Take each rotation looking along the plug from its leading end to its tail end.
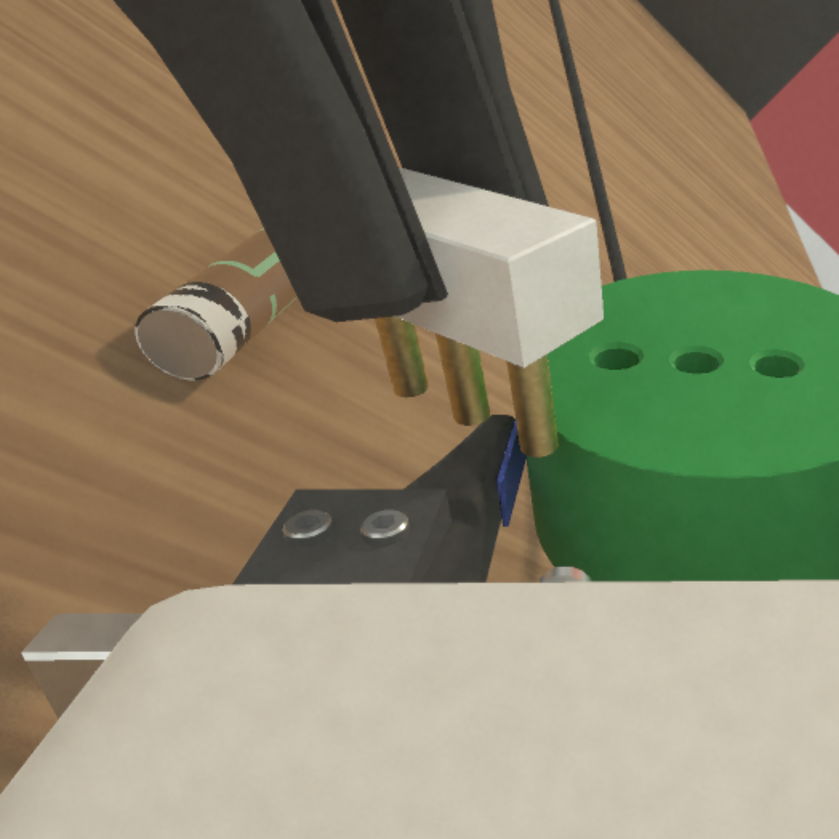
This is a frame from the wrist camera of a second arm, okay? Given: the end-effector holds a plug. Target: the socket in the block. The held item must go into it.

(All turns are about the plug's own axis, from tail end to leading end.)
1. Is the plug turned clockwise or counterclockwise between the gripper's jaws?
counterclockwise
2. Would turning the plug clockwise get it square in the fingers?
yes
